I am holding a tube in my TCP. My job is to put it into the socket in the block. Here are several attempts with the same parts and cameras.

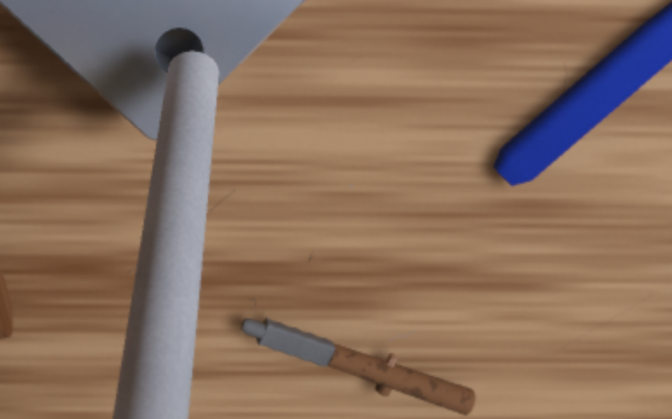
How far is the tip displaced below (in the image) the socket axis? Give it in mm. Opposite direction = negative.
0.7

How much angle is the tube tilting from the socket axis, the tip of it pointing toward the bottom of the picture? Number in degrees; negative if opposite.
-22
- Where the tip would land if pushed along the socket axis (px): (188, 55)

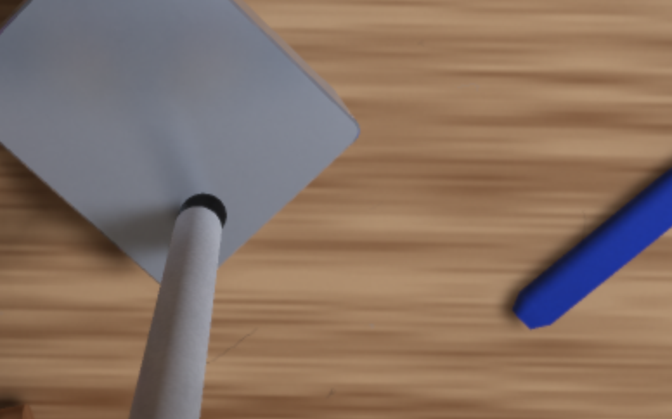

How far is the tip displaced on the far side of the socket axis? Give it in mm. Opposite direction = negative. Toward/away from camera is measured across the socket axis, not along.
1.2

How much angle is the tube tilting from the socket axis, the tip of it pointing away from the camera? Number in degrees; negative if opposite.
1
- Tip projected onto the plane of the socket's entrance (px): (197, 222)

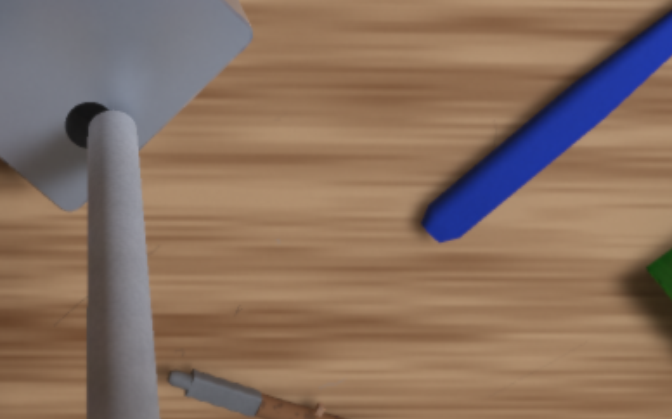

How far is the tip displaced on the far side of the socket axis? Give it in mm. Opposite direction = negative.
0.6

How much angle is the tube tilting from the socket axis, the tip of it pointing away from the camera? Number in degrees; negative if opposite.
-10
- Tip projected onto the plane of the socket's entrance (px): (112, 129)

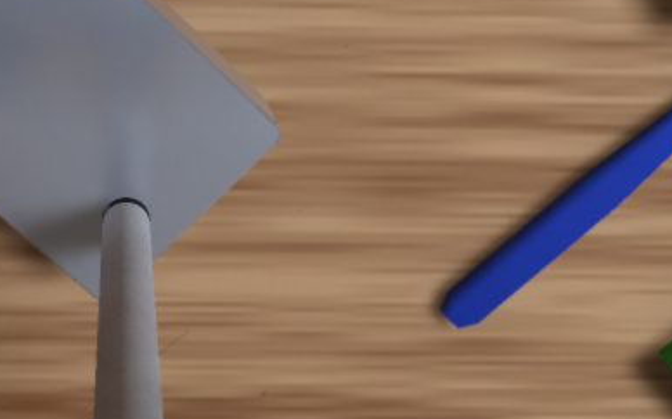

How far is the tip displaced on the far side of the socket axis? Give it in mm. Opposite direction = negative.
0.0

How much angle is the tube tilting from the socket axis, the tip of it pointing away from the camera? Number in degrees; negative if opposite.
0
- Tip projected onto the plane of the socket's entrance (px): (126, 219)

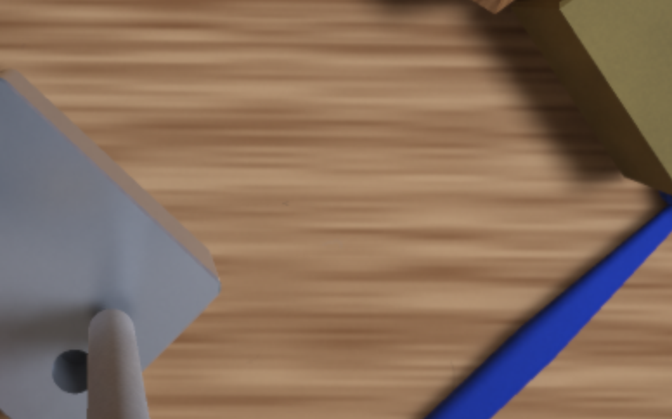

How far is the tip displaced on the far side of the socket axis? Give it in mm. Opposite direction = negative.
-11.3

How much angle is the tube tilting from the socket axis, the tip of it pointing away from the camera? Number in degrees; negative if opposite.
5
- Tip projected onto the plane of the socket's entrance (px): (111, 321)
